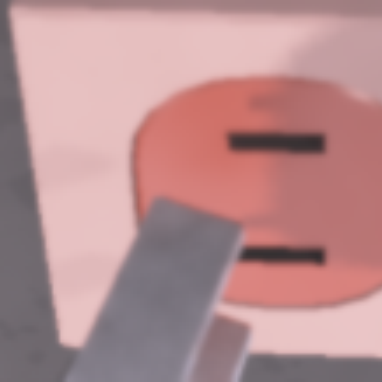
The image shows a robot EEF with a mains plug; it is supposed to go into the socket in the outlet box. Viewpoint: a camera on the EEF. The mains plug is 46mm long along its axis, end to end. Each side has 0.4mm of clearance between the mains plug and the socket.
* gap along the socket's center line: 7 mm
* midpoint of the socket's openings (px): [277, 200]
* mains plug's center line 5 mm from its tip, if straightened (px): [198, 338]
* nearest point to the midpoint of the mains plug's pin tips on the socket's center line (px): [271, 290]
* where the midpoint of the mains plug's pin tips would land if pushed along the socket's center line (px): [217, 175]
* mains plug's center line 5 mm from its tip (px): [176, 337]
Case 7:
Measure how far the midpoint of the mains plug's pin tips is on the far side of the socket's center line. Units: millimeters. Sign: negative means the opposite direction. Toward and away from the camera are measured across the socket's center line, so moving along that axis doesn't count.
-2
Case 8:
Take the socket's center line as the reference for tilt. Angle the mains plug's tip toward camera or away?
away
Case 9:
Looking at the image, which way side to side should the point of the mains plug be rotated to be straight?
Left
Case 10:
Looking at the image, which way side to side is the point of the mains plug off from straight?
Right
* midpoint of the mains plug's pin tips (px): [207, 264]
